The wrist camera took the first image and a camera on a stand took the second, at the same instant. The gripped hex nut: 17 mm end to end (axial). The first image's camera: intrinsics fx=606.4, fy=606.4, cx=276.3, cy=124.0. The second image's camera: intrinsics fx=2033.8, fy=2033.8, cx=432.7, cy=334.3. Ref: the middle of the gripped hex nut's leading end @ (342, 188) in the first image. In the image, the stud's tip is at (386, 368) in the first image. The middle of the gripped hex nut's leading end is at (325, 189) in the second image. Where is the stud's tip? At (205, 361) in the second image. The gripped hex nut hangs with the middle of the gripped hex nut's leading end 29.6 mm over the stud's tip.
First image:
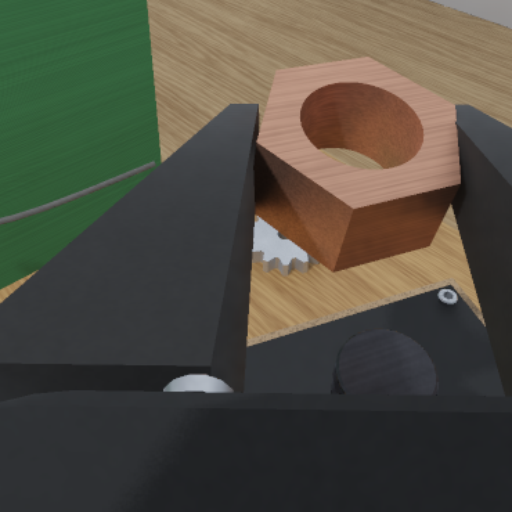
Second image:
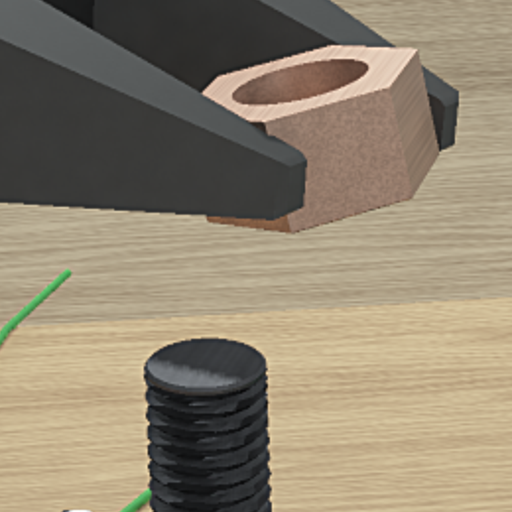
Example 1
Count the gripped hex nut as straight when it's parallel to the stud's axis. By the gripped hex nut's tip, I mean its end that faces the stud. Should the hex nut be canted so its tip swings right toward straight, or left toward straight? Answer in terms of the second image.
Left

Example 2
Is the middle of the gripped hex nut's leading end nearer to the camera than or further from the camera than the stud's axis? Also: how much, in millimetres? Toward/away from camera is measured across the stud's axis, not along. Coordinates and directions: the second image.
3 mm nearer

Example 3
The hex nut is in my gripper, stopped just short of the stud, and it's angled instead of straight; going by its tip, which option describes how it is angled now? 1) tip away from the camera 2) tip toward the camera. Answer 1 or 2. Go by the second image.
2

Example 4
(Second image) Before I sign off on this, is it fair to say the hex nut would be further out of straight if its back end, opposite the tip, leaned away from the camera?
Yes
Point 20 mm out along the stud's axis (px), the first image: (402, 295)
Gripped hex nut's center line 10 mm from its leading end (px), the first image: (353, 151)
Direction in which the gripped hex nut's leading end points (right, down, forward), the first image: [-0.11, 0.72, 0.69]
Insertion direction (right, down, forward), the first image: [-0.03, 0.84, 0.54]
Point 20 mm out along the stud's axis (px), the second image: (200, 243)
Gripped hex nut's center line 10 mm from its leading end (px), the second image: (310, 126)
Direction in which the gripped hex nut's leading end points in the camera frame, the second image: [0.20, 0.91, 0.38]
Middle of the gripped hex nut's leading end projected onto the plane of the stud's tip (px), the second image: (327, 366)
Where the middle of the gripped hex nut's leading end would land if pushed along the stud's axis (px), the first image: (329, 298)
